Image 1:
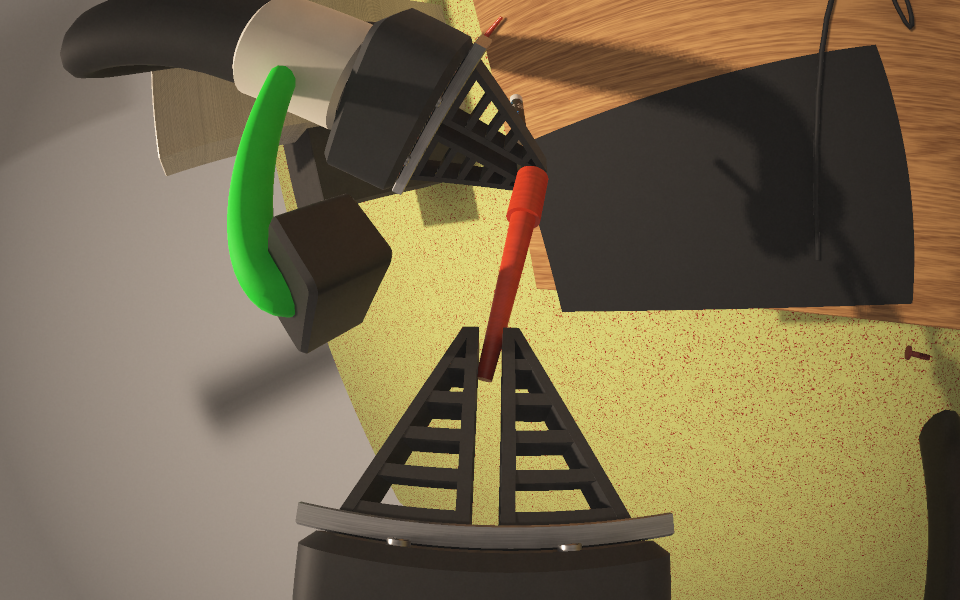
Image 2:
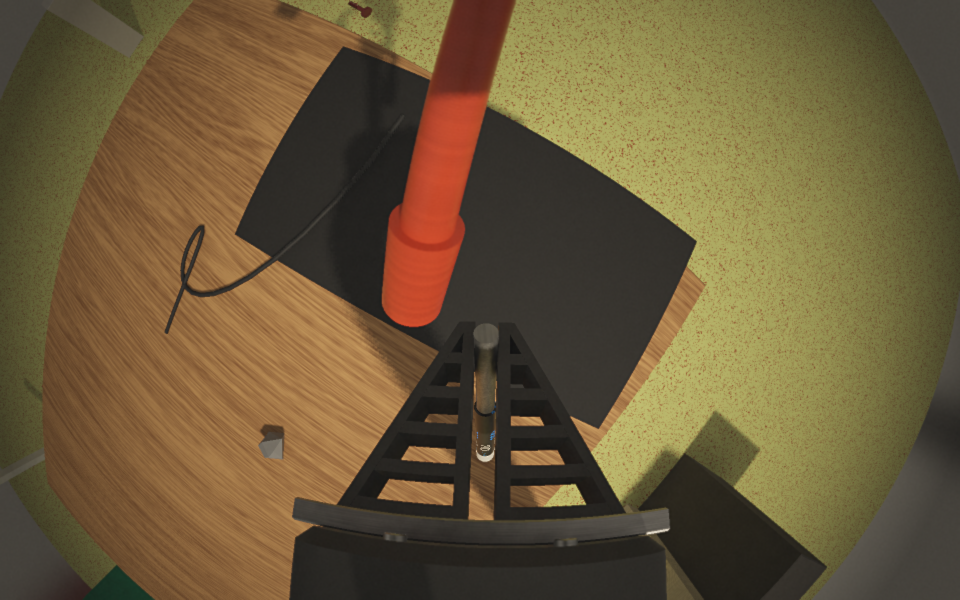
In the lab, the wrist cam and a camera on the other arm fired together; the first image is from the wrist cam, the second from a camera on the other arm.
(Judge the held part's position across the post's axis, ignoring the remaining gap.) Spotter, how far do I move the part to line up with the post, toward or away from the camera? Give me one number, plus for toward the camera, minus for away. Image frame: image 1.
-17 mm

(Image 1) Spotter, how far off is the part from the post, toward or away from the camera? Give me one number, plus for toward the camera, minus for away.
+17 mm

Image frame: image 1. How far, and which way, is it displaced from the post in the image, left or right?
4 mm right

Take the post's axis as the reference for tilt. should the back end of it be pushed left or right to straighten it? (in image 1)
right

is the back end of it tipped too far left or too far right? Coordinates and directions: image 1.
left

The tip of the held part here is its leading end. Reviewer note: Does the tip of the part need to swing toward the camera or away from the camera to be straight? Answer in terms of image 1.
The tip needs to swing 9° away from the camera.

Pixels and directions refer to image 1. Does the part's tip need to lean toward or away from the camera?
It needs to lean away from the camera.

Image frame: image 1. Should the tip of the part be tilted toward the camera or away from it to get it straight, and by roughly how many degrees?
Away from the camera, 9°
